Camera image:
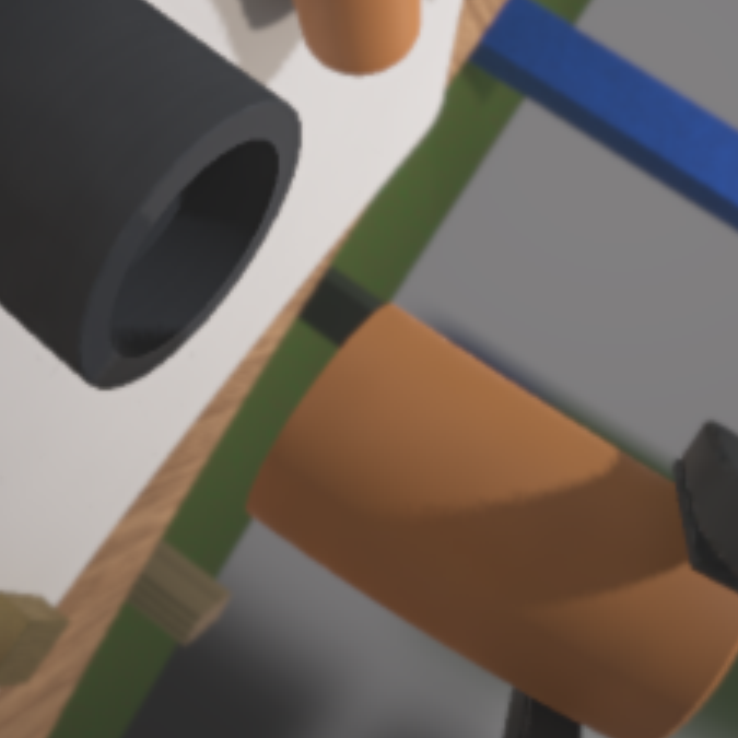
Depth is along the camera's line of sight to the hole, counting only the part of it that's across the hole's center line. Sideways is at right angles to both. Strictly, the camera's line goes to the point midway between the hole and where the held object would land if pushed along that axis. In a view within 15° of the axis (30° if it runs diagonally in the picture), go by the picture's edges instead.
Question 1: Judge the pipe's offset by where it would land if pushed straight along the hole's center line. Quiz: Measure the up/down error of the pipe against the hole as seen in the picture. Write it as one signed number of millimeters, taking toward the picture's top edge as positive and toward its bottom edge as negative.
-8 mm
